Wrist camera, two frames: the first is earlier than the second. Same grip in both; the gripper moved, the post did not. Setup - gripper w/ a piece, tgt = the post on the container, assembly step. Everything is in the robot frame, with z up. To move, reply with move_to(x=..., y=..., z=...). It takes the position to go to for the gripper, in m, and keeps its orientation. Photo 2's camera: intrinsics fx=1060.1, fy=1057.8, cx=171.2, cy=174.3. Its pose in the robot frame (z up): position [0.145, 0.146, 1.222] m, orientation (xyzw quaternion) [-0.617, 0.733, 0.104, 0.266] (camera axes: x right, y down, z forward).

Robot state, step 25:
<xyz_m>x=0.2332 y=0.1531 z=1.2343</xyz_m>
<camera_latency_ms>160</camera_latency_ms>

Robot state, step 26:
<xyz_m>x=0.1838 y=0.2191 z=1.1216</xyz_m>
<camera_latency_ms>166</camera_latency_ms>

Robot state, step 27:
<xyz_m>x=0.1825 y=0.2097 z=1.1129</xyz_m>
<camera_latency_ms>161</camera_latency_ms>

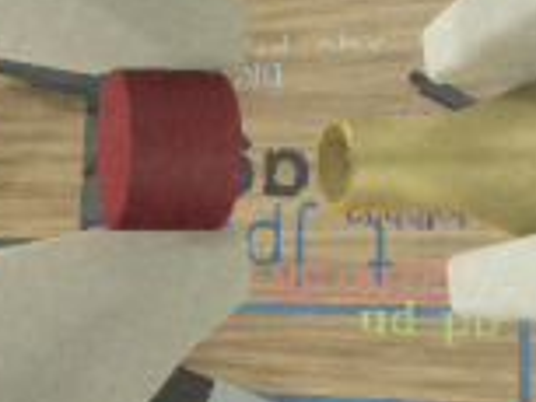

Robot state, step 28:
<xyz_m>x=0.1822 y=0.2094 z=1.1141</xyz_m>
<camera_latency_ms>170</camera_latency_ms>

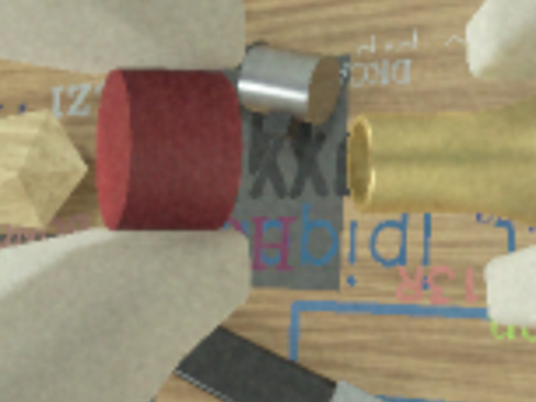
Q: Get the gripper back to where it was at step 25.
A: move_to(x=0.2332, y=0.1531, z=1.2343)
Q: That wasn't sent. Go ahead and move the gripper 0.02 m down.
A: move_to(x=0.1822, y=0.2094, z=1.0941)
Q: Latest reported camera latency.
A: 170 ms
